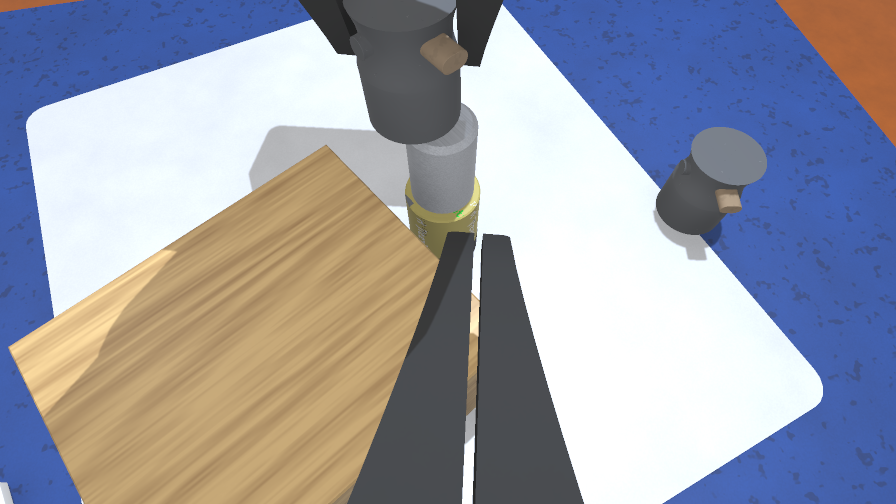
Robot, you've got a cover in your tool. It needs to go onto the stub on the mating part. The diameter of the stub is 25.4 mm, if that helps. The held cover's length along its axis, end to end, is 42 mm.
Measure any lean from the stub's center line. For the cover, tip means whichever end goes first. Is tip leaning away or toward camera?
toward
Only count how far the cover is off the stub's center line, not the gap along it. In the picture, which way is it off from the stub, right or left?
left
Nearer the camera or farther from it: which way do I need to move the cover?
Nearer the camera.
